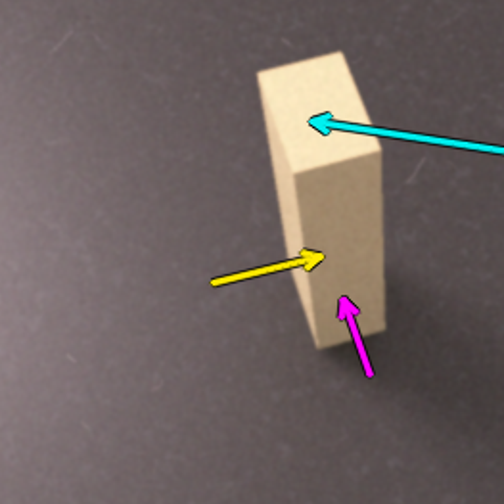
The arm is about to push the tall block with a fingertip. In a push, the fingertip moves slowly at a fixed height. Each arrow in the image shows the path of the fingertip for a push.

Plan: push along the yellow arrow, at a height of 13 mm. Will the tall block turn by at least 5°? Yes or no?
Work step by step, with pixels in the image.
The push goes from (213, 282) to (320, 256).
In the image, it goes mostly right.
The center of mass is at (328, 215). Projected to the push's height, it's at (334, 277).
The push's line passes above the center of mass.
Pushing right, above the center of mass, turns it clockwise.
Answer: Yes
